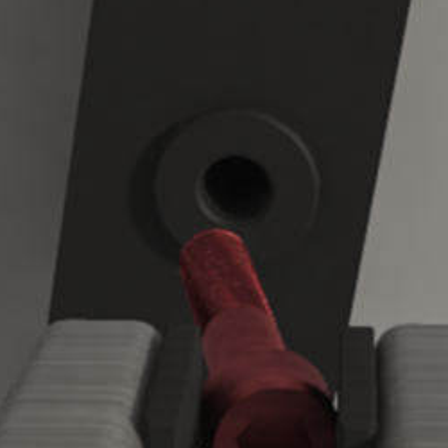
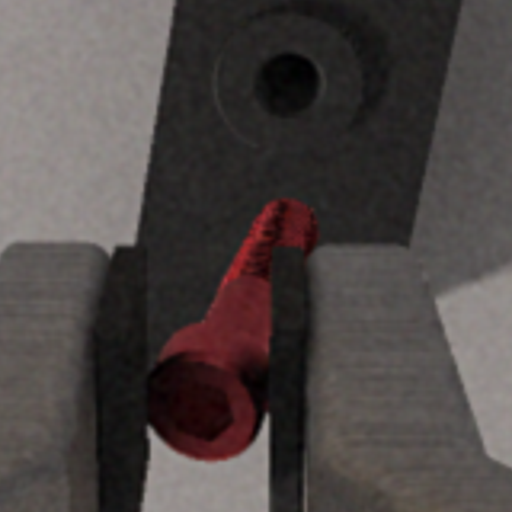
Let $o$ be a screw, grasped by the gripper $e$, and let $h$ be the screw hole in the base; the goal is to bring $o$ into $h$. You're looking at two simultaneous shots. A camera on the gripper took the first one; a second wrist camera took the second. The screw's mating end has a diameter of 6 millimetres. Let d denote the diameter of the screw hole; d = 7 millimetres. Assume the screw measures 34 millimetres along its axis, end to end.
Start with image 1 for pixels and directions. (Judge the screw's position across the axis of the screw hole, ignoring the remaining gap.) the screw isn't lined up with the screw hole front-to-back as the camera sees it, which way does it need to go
back, away from the camera
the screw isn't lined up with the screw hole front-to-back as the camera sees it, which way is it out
forward, toward the camera
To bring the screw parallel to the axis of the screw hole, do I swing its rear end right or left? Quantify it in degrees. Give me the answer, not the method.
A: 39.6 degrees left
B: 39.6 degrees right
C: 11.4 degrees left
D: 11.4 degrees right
C
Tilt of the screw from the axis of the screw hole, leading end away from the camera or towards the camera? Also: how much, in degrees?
2.8 degrees away
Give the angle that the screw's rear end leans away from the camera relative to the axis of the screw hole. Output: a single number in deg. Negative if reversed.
-2.8
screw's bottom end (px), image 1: [213, 260]
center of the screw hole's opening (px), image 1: [235, 190]
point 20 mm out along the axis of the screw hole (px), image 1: [218, 265]
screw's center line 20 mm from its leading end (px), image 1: [246, 359]
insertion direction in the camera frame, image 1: [0.03, -0.27, 0.96]
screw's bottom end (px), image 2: [288, 226]
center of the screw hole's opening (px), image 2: [289, 84]
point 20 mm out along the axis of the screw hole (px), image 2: [291, 152]
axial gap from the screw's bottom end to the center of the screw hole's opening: 29 mm
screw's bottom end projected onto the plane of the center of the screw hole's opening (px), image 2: [286, 118]
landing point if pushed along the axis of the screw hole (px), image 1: [238, 153]
